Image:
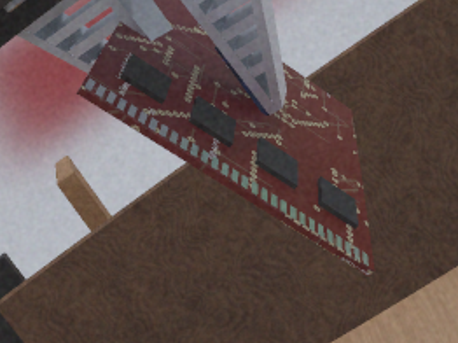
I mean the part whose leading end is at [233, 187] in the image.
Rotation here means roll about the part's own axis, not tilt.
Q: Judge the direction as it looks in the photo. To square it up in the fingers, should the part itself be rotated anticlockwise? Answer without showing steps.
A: No
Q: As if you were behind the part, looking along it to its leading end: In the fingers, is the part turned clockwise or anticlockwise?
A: Clockwise
